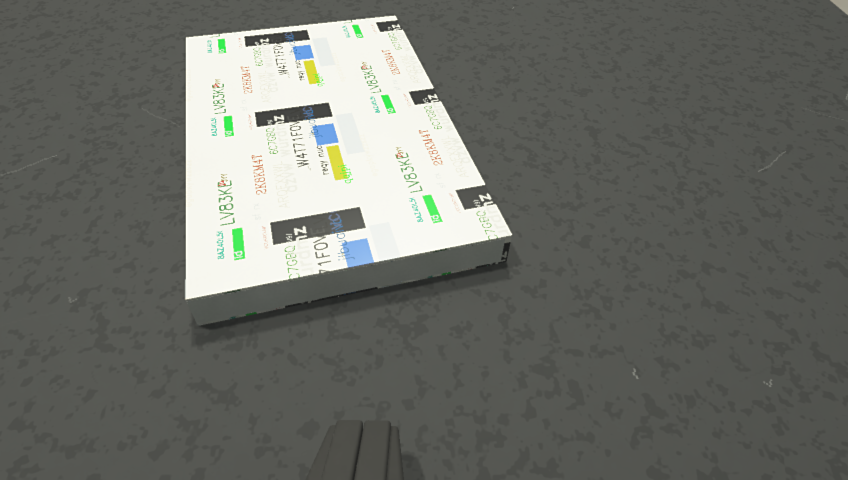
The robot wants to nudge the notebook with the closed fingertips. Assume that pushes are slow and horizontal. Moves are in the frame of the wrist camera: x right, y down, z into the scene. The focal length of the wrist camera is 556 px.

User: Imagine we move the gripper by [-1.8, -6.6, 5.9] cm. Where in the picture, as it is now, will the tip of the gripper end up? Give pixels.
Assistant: [327, 181]

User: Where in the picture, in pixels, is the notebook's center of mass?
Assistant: [321, 132]

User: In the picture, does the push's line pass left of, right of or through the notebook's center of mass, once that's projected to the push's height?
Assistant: Through it

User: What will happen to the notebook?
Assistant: It slides along with almost no turn.

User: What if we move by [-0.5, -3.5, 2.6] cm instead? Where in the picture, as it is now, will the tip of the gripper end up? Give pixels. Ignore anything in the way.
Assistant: [355, 283]

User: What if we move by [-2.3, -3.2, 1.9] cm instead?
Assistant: [282, 297]

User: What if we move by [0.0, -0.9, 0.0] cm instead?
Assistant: [363, 411]

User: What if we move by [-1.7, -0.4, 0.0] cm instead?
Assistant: [285, 433]
